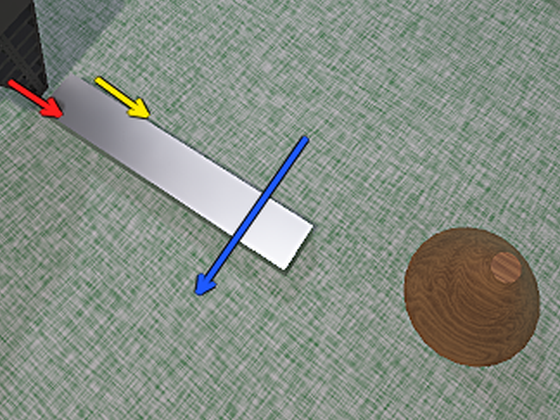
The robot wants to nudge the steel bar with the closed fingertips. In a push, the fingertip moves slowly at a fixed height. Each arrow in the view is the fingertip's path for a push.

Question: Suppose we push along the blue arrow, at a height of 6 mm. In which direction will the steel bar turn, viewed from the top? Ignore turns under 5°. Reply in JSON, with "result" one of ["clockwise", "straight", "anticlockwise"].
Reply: {"result": "clockwise"}
